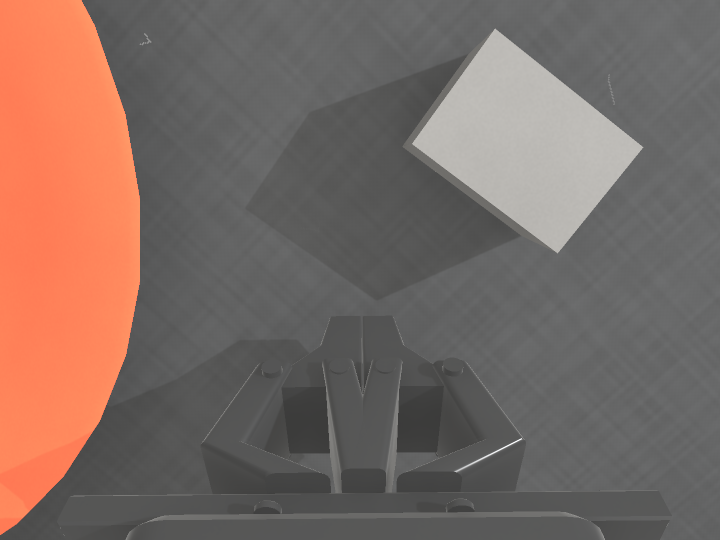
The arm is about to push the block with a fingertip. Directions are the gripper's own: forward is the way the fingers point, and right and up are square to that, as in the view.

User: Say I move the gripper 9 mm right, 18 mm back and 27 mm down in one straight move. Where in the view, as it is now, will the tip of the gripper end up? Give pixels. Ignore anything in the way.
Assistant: [397, 470]

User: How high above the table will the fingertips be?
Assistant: 22 mm

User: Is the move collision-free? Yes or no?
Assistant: Yes
